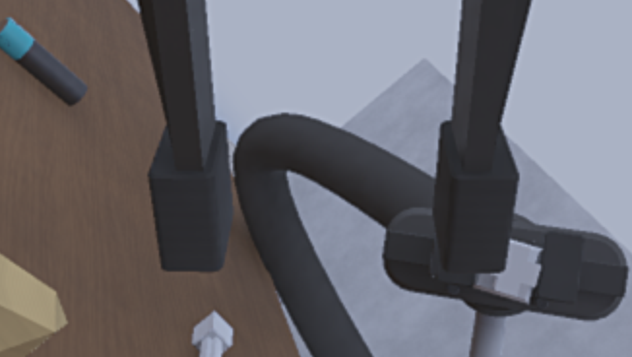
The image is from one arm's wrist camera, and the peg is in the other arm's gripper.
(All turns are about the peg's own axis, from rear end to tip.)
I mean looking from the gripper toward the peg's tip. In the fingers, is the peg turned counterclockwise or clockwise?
Counterclockwise
